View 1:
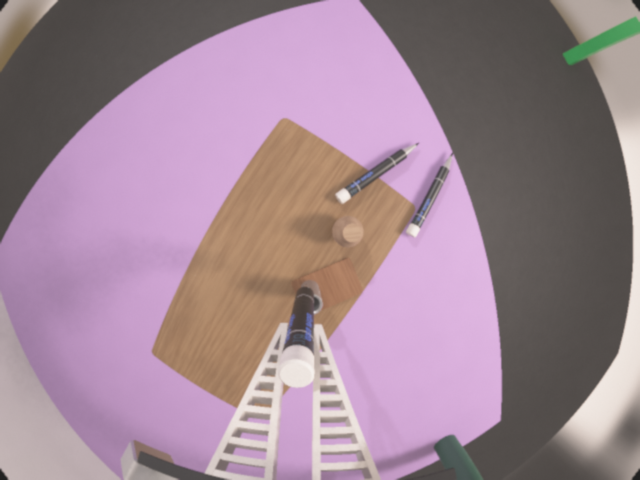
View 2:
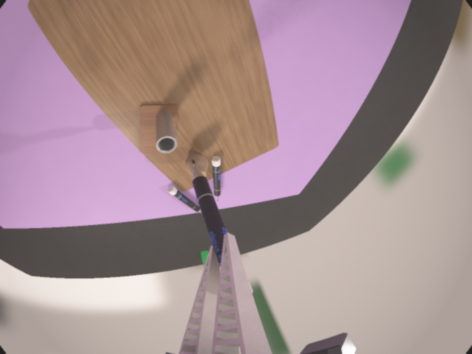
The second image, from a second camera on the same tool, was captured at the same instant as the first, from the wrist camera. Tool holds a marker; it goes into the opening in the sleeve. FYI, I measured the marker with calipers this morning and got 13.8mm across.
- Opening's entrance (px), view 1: (311, 304)
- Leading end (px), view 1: (306, 285)
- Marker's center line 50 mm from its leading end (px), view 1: (303, 304)
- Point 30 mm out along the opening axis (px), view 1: (312, 316)
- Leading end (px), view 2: (192, 159)
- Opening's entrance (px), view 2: (166, 145)
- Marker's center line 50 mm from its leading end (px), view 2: (206, 200)
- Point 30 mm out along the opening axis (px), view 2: (169, 166)
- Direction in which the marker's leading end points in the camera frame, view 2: [-0.37, -0.72, 0.60]
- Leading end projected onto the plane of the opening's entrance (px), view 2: (189, 148)
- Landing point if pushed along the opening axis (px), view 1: (306, 279)
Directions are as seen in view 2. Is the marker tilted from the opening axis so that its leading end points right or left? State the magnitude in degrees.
Left, 1°
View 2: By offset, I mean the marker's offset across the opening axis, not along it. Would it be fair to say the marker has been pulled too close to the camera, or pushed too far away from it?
pushed
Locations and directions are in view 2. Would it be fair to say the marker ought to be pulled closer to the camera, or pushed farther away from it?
pulled
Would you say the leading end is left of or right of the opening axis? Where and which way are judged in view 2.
Right
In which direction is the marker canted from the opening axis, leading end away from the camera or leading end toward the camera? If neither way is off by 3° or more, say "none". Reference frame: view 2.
none
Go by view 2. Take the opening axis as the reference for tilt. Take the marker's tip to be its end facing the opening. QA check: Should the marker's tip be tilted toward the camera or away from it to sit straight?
The tip should be tilted 2° toward the camera.
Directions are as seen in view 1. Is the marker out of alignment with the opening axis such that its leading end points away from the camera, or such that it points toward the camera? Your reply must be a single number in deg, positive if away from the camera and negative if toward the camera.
0
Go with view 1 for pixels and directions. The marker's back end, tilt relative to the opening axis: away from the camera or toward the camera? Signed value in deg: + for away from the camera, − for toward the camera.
0
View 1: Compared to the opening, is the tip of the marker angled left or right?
Right.
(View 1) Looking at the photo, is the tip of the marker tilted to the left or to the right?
To the right.
